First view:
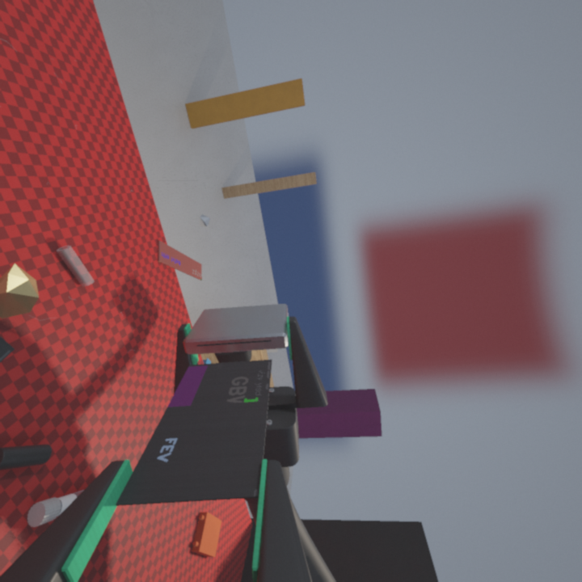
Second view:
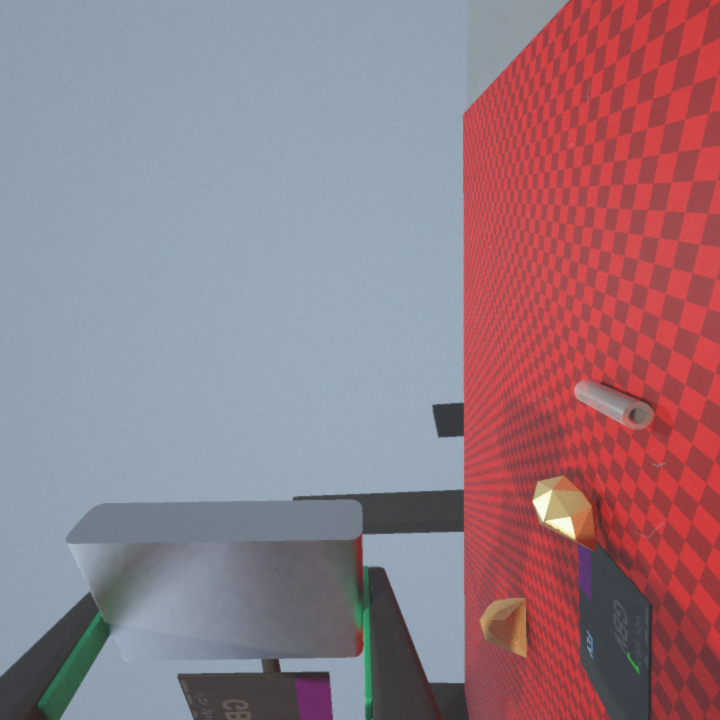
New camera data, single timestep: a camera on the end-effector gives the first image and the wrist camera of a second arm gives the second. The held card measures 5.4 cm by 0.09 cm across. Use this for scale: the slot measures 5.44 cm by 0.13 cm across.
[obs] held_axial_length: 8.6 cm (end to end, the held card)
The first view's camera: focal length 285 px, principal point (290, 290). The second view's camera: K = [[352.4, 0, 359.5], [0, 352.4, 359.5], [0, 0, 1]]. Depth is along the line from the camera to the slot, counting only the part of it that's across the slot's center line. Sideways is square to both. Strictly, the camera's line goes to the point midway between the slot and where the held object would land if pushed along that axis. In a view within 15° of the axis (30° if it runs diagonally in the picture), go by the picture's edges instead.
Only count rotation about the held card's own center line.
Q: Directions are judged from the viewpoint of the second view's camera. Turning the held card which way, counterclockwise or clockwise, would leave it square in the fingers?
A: Counterclockwise

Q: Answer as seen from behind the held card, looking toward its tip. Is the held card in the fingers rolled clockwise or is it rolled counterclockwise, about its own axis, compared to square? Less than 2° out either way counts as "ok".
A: Counterclockwise
